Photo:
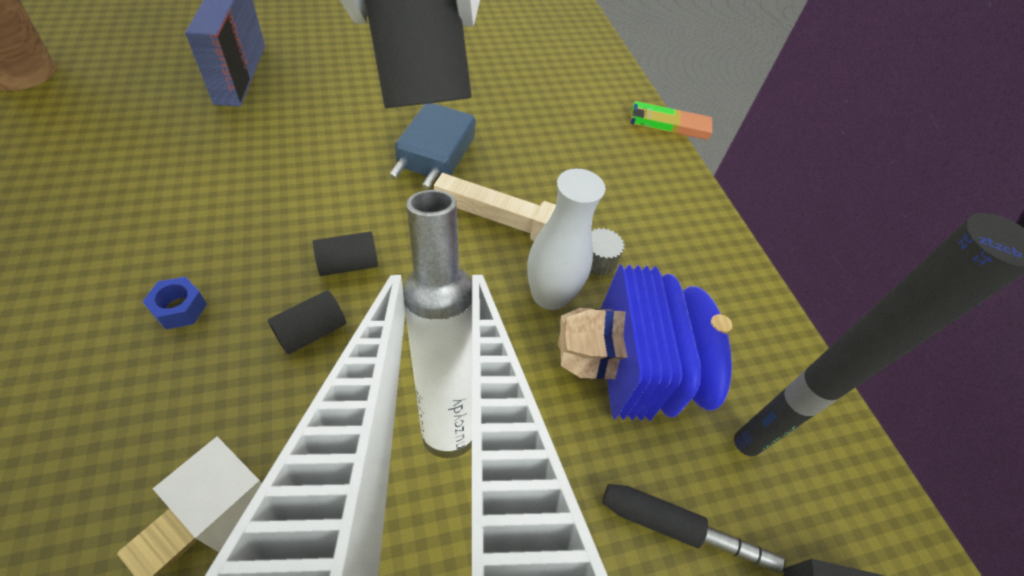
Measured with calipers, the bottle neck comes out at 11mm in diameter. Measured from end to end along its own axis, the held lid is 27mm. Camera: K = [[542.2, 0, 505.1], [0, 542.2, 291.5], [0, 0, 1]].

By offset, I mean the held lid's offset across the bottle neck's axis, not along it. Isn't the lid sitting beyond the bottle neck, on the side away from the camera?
Yes
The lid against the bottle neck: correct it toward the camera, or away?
toward the camera
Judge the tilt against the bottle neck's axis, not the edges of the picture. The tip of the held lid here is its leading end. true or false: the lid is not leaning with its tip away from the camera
true
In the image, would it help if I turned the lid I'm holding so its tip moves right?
No
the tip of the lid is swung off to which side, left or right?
right
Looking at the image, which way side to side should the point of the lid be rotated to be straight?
Left
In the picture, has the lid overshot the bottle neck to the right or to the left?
It has overshot to the right.
